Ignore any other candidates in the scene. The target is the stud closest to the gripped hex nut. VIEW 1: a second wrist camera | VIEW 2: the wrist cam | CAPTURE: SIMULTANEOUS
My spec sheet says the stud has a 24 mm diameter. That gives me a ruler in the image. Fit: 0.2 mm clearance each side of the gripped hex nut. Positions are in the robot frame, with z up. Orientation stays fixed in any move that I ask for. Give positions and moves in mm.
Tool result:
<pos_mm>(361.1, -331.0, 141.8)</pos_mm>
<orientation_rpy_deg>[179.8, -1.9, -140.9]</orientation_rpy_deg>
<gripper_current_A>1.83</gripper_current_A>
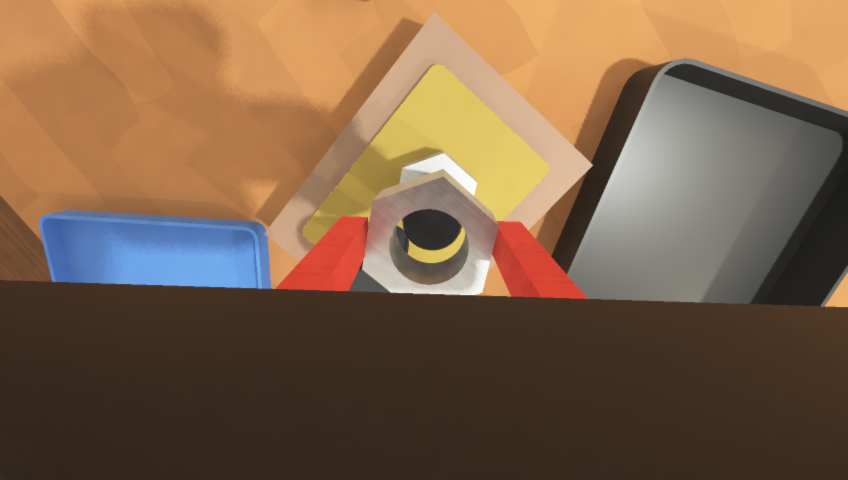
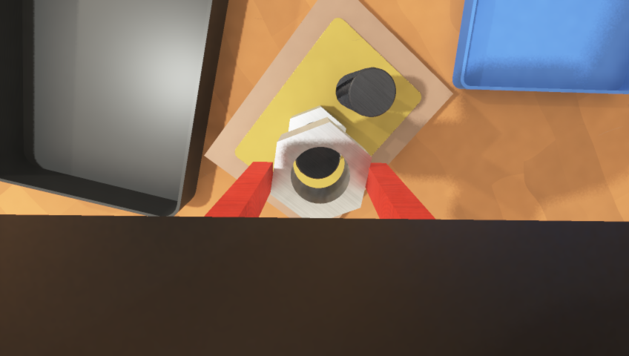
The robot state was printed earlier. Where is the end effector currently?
(361.1, -331.0, 141.8)
